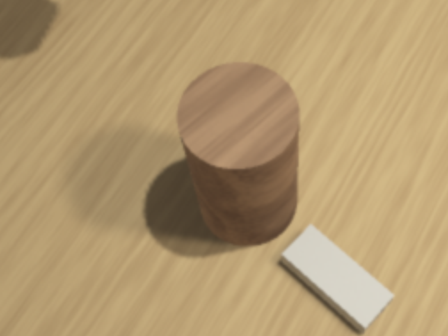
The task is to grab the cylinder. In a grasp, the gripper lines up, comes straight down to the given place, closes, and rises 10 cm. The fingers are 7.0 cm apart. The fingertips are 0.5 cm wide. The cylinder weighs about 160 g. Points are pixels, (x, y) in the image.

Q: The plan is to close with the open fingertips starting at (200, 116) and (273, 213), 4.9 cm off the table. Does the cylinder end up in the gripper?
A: Yes
